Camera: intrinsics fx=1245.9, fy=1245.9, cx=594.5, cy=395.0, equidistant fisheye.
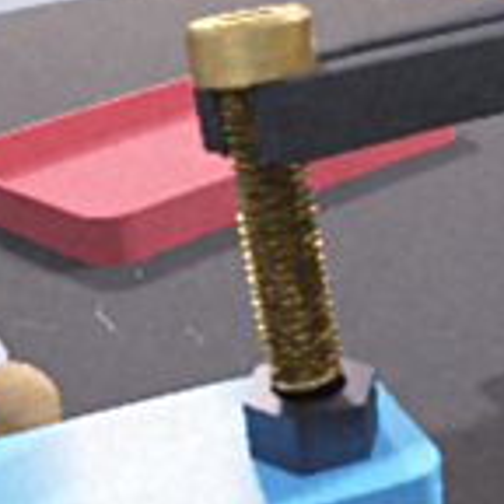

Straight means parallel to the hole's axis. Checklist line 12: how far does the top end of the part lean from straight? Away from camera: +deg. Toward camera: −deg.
6°
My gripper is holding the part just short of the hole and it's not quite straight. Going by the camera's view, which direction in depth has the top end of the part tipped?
Away from the camera
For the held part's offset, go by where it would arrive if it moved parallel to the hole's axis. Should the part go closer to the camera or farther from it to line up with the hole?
Farther
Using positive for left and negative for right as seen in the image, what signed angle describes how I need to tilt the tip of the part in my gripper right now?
4°
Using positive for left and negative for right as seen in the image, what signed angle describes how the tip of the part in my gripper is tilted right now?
-4°
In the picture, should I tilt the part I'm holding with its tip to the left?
Yes
